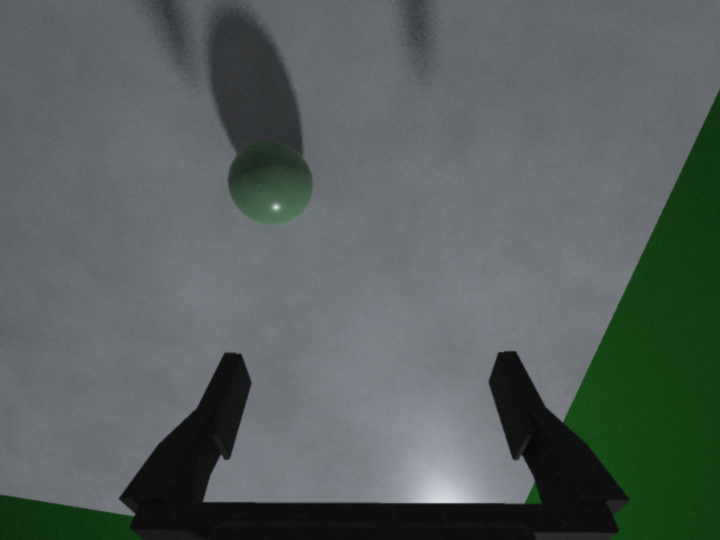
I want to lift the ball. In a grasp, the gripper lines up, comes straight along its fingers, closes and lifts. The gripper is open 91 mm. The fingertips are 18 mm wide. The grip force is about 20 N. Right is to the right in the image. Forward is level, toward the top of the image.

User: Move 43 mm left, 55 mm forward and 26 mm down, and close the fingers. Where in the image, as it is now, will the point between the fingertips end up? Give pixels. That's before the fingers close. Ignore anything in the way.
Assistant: [260, 208]

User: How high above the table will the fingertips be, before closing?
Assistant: 41 mm

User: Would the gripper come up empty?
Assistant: Yes.

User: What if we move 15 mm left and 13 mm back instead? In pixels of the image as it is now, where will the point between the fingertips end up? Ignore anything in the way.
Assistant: [328, 396]

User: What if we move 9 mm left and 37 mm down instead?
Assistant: [350, 322]

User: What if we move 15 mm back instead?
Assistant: [368, 402]

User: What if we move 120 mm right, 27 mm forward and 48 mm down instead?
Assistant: [622, 261]
